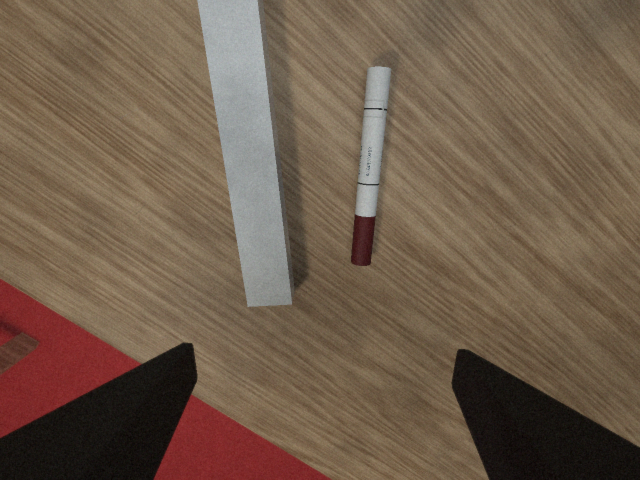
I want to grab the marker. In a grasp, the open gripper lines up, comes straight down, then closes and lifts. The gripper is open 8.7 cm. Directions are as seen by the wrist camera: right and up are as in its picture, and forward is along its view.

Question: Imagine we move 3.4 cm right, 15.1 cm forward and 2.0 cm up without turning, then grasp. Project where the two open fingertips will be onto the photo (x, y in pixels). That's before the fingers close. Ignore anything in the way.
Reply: [310, 265] and [417, 267]

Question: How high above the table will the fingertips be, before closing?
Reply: 0.8 cm

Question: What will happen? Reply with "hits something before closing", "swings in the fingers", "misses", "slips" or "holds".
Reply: holds
